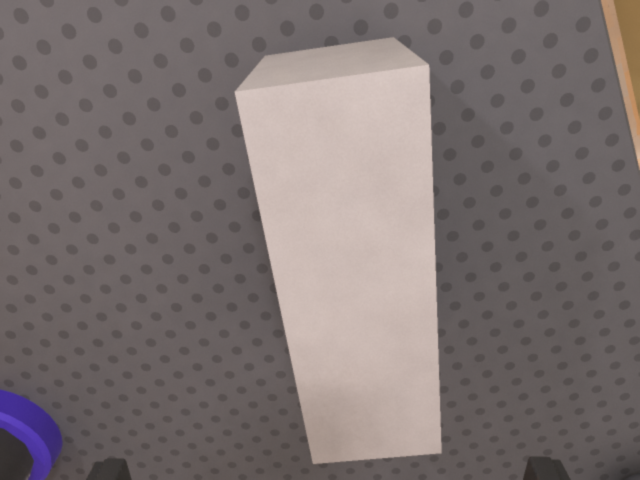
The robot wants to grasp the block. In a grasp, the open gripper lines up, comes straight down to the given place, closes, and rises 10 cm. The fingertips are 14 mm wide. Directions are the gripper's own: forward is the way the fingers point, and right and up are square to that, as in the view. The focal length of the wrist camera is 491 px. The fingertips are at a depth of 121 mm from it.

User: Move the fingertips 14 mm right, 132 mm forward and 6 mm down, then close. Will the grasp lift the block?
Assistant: Yes

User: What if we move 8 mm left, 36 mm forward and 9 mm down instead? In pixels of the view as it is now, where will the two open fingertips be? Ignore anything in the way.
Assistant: [152, 400] and [451, 398]
